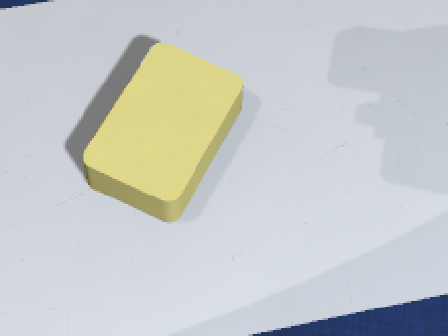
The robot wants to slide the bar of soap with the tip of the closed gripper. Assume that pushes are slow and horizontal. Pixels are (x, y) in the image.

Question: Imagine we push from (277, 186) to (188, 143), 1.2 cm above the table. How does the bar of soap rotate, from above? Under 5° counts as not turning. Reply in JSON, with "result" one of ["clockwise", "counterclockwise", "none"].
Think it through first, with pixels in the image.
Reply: In the image, it goes mostly left.
The center of mass is at (165, 130).
The push's line passes through the center of mass.
Pushing left, through the center of mass, slides it with almost no turn.
Answer: {"result": "none"}
